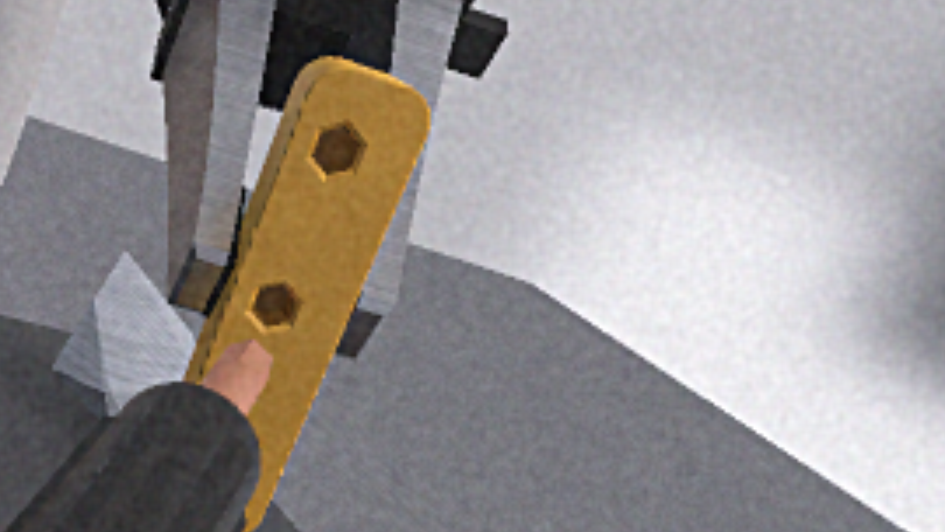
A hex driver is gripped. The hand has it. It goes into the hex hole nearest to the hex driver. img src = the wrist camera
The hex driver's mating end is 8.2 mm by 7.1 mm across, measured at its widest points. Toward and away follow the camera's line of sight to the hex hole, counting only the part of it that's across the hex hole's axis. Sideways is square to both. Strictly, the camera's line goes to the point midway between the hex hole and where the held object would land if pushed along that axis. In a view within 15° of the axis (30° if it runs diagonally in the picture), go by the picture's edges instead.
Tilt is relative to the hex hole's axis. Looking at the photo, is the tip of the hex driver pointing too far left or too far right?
It's pointing too far right.
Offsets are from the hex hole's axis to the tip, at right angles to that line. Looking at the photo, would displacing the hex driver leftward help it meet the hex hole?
No
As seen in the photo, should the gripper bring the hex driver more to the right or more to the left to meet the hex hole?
It should bring it more to the right.
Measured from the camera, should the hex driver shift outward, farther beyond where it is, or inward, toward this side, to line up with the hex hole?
Outward
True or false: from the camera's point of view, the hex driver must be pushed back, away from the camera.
True
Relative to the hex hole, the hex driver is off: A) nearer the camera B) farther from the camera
A
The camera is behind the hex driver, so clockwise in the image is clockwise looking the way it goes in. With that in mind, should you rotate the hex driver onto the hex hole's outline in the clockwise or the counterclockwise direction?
Rotate it in the clockwise direction.
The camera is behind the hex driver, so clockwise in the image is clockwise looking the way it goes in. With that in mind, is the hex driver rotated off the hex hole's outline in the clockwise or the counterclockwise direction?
It's rotated off in the counterclockwise direction.
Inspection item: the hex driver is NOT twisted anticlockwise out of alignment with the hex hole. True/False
False
